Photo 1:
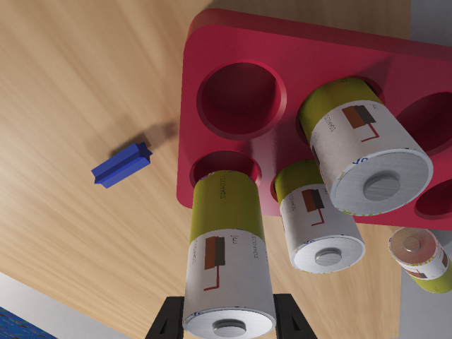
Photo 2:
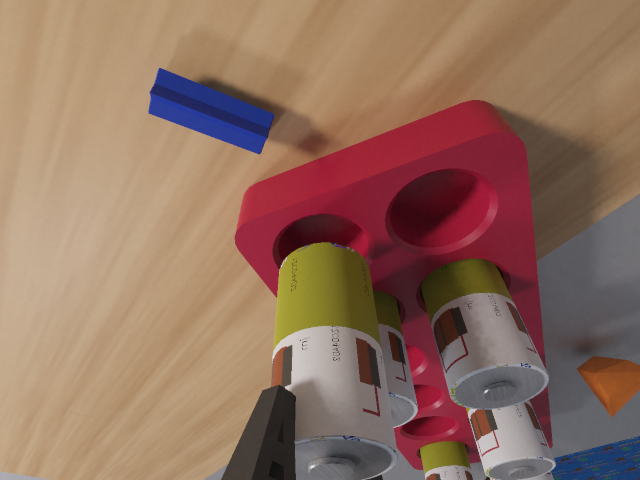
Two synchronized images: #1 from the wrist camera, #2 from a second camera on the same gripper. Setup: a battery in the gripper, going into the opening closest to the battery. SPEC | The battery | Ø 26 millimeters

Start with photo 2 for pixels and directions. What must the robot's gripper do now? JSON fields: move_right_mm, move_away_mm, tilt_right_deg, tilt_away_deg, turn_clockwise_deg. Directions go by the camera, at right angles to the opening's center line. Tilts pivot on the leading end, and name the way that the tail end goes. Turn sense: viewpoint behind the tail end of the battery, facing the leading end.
{"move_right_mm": 0.0, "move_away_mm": 0.0, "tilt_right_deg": 0, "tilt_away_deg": 0, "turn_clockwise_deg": 0}
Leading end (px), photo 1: (226, 192)
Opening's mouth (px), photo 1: (225, 177)
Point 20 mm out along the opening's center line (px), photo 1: (226, 215)
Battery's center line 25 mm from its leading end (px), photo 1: (227, 247)
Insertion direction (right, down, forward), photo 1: [-0.02, -0.68, 0.74]
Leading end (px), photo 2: (324, 274)
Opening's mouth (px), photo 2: (323, 253)
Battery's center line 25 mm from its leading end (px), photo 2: (327, 351)
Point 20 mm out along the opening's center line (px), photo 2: (325, 306)
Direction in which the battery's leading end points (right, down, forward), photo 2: [-0.02, -0.68, 0.74]
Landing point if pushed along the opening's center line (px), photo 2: (323, 253)
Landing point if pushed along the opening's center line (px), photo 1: (225, 177)
